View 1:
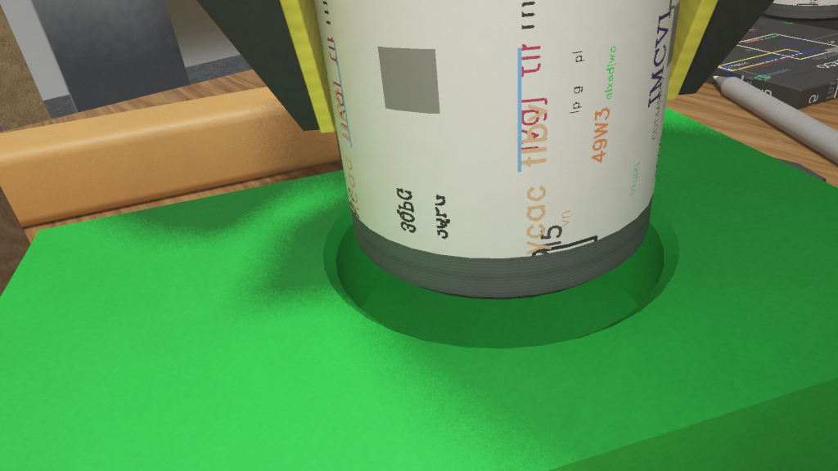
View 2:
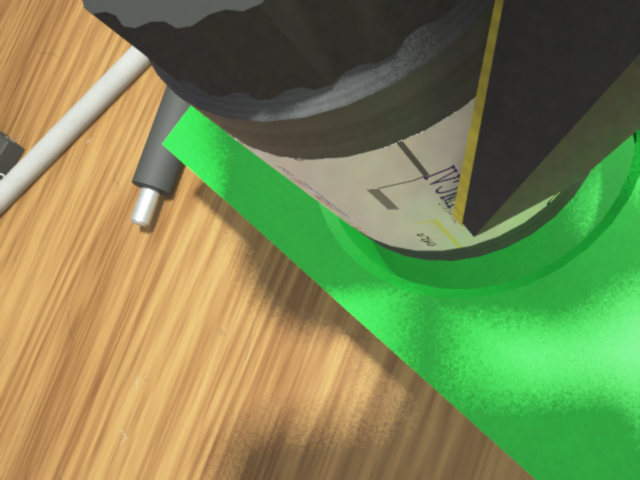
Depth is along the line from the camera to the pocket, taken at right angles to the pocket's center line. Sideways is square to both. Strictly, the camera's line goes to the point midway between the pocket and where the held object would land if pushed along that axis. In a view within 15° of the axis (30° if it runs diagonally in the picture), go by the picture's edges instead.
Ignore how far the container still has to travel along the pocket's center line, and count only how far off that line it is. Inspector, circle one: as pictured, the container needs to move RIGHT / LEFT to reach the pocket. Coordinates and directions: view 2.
Right

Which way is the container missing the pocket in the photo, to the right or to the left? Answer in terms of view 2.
It's missing it to the left.
